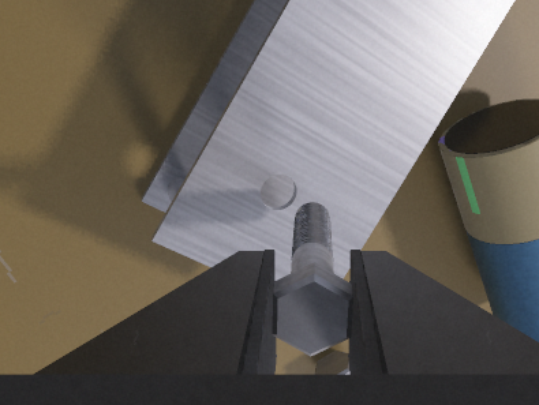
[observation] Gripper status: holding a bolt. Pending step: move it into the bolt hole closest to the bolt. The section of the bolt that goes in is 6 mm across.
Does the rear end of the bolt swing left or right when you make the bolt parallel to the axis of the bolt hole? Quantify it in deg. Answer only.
right, 18°

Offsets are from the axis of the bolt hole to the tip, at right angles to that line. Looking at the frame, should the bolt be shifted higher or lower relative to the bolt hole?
Higher

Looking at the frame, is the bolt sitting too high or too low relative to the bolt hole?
Too low

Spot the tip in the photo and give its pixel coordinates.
[312, 218]

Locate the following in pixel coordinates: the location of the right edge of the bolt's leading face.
[329, 218]

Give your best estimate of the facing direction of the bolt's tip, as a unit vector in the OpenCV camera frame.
[0.00, -0.31, 0.95]

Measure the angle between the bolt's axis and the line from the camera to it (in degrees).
19°

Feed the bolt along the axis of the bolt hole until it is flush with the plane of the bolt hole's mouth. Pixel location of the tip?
[298, 203]

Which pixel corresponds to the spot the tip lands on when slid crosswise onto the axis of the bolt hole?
[291, 206]
